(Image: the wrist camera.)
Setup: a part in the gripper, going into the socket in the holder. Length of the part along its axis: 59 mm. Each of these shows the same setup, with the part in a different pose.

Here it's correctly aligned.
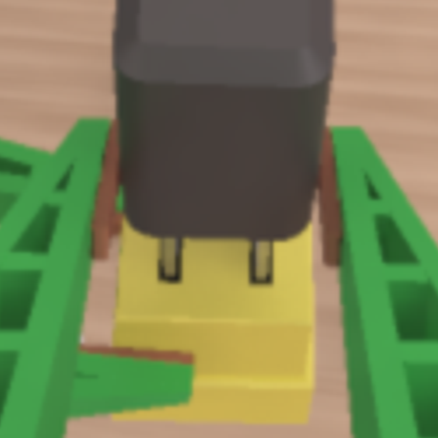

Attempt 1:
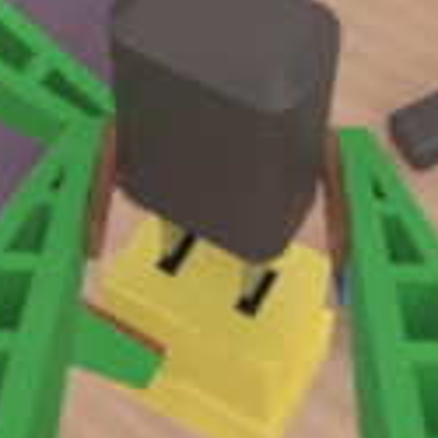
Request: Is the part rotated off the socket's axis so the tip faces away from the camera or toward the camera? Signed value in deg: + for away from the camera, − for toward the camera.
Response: 0
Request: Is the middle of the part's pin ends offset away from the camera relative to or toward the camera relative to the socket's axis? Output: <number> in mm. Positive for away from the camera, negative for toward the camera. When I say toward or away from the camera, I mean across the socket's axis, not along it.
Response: 0
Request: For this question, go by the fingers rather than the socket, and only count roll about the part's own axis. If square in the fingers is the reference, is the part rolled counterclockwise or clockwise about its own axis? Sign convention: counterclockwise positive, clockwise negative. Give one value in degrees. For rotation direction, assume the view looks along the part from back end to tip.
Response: -28
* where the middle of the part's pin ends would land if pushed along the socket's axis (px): (215, 267)

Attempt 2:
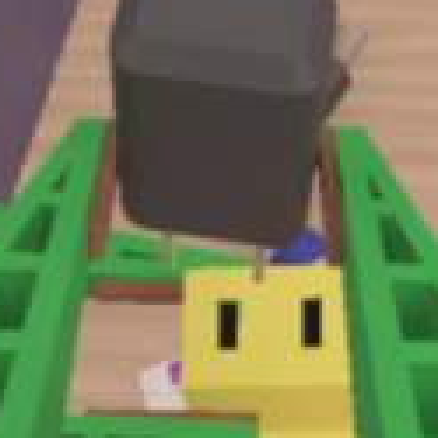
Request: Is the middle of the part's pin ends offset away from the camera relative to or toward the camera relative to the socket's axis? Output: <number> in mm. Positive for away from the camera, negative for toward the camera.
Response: 2
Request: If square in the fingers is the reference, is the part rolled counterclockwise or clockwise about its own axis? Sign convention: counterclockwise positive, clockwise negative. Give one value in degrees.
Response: -7
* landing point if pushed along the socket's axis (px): (233, 319)

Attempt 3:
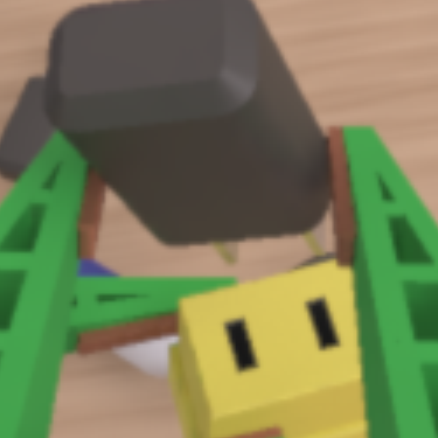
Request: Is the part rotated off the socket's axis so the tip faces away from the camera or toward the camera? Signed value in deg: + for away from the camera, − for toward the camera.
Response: 8
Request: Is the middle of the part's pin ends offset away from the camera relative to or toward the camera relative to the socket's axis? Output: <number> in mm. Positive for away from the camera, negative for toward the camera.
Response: 6
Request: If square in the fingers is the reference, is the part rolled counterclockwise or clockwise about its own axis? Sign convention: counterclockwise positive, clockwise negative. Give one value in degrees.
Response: 1
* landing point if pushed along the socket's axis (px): (270, 296)

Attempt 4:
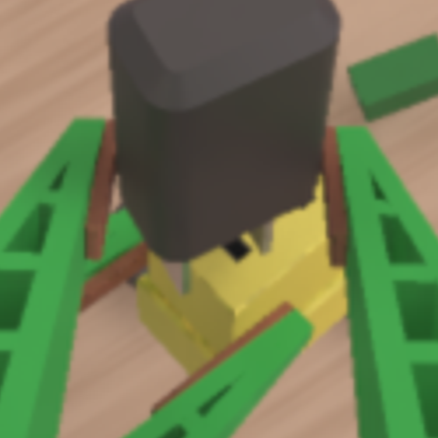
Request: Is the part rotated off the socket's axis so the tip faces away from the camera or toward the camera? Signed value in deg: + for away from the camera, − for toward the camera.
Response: 0
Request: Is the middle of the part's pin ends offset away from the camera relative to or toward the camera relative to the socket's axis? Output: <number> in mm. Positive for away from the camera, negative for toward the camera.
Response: -10
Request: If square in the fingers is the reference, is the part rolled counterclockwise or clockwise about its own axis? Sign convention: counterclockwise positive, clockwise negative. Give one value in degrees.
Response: 30
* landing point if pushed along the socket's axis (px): (215, 271)

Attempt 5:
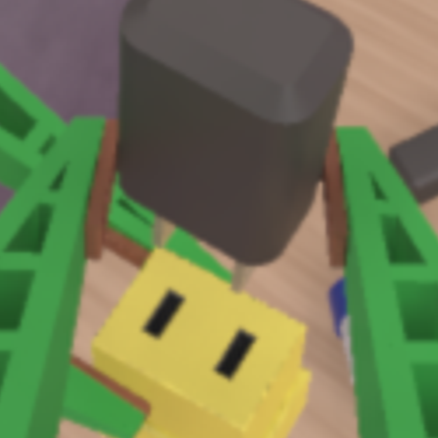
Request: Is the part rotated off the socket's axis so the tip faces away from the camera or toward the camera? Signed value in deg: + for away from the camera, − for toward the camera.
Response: 2
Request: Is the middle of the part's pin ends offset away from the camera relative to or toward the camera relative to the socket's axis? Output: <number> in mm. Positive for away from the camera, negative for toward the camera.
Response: 2
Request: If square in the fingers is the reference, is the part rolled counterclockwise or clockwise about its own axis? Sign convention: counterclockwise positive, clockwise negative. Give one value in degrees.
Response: -29
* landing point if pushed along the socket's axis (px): (204, 323)

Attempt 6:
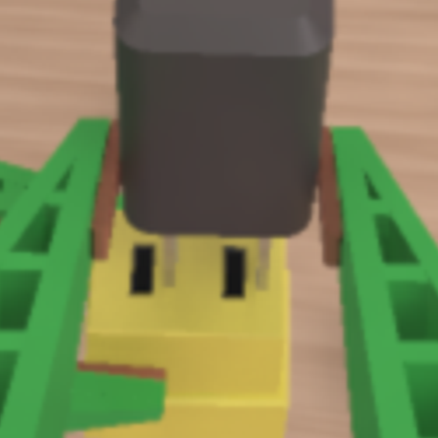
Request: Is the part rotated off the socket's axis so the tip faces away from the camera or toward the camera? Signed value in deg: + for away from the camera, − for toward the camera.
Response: -4
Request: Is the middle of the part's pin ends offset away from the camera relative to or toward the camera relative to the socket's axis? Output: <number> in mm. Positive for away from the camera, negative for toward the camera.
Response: 0
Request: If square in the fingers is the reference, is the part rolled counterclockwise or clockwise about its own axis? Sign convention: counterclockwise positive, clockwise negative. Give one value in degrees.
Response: 0
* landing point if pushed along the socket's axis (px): (216, 271)

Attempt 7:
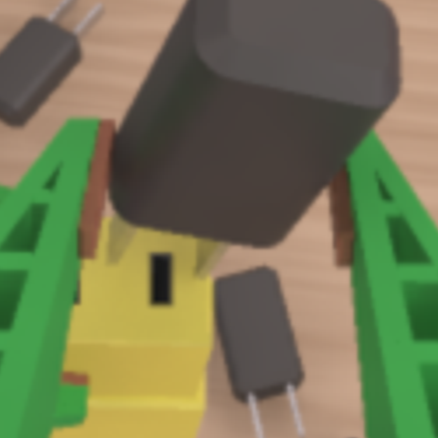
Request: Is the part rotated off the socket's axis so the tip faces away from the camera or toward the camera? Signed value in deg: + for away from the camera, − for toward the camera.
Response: -1
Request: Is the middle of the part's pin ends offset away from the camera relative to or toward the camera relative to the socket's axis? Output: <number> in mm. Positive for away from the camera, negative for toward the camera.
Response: 4
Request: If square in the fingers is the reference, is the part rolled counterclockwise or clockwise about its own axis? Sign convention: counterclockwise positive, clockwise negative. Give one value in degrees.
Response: 0
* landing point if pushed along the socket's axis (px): (154, 260)
